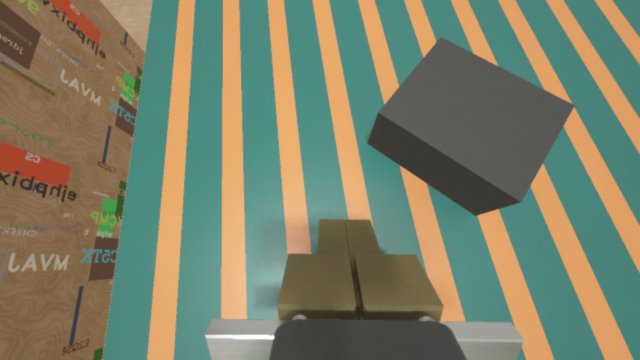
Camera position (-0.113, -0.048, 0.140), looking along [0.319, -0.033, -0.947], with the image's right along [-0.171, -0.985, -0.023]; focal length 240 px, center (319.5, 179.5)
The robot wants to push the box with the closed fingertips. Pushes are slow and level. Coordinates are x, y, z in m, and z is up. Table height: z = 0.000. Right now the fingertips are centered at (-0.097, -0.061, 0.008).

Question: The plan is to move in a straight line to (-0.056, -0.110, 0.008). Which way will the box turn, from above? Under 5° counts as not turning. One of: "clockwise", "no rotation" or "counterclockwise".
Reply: clockwise

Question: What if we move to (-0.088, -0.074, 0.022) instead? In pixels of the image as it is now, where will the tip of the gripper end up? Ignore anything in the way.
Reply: (368, 197)
